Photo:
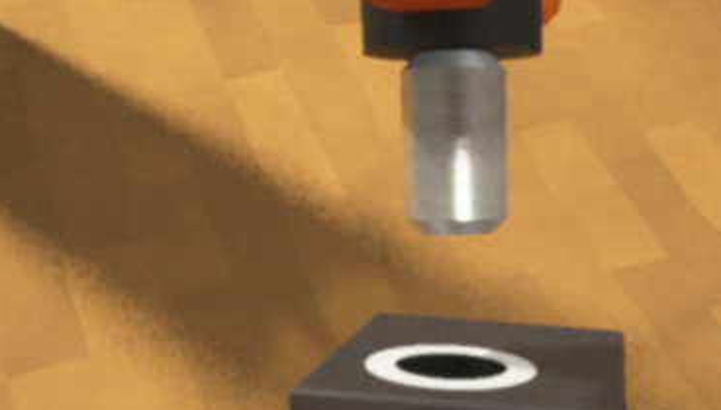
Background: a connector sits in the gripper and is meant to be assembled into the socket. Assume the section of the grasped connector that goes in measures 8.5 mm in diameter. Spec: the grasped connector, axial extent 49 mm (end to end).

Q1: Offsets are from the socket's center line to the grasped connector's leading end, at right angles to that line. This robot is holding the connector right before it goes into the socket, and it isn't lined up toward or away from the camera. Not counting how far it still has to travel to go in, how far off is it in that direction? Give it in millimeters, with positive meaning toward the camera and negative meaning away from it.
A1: -5.1 mm

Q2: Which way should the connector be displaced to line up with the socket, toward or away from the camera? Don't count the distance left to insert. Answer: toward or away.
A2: toward

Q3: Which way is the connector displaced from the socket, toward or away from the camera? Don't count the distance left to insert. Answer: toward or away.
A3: away

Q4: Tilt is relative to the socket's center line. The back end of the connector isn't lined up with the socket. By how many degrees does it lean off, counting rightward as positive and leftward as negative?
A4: -4°

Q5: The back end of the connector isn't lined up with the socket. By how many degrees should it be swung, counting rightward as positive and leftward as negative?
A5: +4°

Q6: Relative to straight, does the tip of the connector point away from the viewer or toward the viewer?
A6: toward
